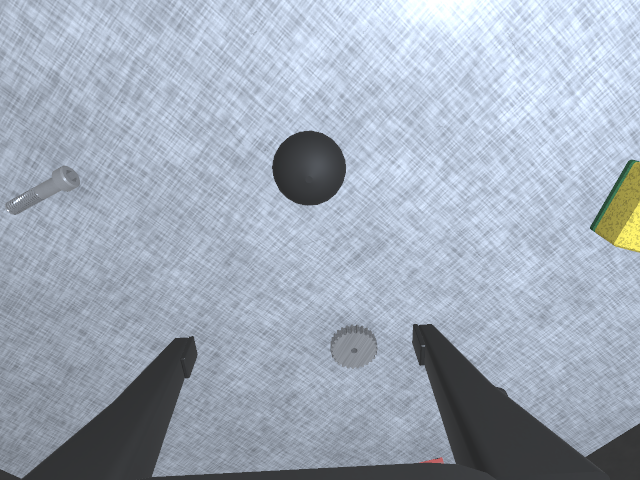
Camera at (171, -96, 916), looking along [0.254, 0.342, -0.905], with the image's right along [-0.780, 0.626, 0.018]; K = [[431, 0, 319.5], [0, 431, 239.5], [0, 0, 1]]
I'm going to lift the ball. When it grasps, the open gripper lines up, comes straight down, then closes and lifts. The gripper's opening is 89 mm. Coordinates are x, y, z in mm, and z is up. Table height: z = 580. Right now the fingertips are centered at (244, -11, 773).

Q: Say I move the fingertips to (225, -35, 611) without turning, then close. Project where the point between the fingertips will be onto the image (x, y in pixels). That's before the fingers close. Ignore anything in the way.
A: (306, 162)

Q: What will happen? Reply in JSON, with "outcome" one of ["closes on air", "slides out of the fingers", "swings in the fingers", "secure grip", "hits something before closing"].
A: {"outcome": "secure grip"}
